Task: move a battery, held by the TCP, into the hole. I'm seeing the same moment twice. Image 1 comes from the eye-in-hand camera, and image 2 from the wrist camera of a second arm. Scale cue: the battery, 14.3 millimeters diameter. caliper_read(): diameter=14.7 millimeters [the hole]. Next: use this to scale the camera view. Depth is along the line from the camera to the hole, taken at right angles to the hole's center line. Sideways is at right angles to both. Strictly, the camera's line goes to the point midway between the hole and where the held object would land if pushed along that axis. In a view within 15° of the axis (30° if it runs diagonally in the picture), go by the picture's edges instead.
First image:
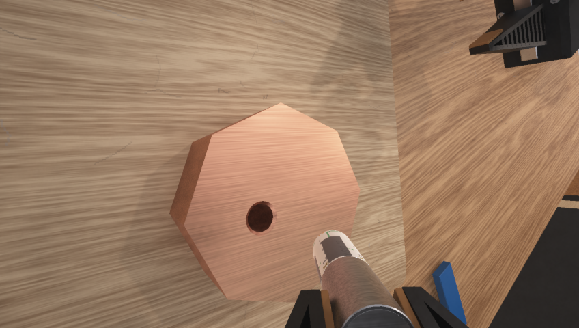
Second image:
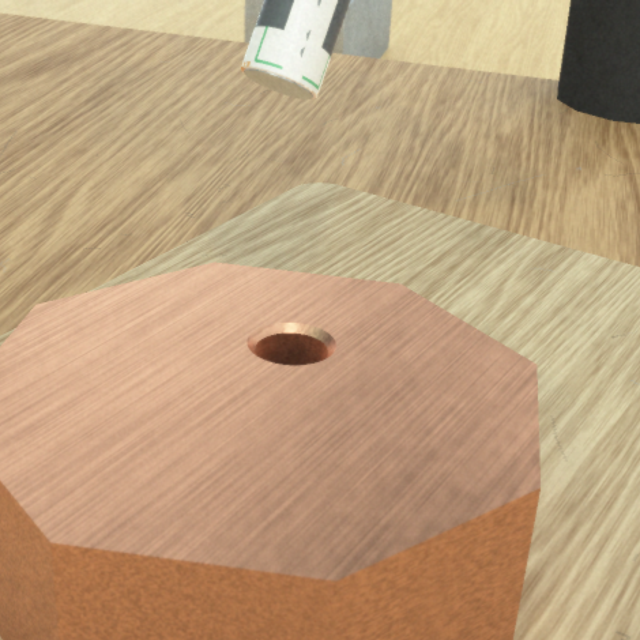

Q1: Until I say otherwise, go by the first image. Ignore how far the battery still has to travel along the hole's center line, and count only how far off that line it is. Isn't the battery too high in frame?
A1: No
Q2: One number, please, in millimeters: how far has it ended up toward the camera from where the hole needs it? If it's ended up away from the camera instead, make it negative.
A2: -3.6 mm
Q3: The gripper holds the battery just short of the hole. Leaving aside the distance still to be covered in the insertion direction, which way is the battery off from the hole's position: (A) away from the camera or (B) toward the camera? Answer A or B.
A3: A
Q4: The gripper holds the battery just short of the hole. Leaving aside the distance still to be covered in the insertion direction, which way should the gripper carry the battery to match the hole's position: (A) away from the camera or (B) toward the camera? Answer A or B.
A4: B
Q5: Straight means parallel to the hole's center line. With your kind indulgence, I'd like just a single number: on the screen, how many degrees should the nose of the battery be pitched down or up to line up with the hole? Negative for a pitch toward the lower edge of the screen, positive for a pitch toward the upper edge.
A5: -14°
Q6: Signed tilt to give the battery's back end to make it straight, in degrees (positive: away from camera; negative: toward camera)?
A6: +29°
